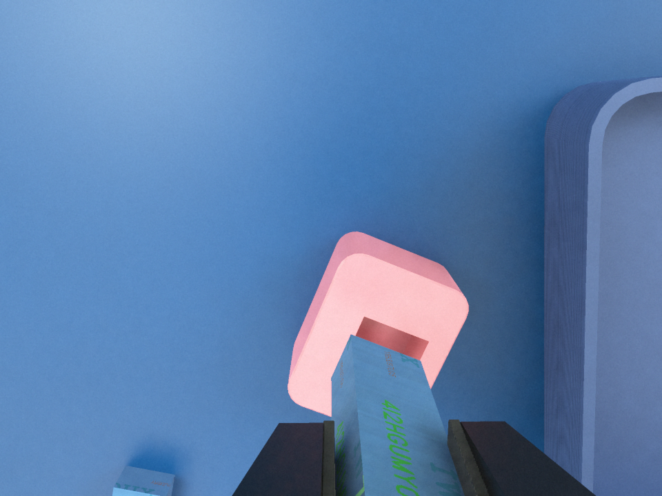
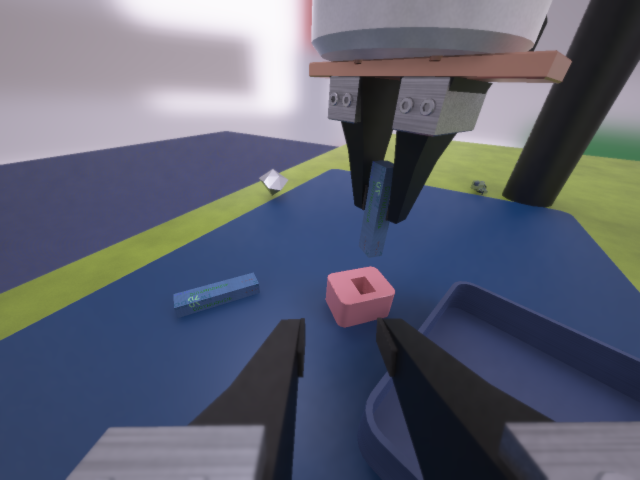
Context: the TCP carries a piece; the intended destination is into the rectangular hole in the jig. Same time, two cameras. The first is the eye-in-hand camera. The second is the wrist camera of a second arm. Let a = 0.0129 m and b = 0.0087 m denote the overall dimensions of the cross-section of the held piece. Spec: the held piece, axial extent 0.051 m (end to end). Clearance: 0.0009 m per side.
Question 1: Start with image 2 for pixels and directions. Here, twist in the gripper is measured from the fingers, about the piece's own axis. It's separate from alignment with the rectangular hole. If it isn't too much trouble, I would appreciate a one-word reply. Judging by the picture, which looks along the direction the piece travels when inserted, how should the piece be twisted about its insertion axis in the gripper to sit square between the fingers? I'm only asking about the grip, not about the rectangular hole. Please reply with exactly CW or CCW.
CCW

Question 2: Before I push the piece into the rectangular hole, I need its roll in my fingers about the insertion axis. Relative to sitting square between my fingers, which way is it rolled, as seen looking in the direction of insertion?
Clockwise

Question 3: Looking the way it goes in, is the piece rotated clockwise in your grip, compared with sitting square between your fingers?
Yes

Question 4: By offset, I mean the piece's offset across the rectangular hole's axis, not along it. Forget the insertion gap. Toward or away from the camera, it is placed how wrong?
Too far away from the camera

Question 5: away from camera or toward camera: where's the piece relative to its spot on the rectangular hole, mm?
away from camera, 7 mm

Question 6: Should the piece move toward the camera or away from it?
toward
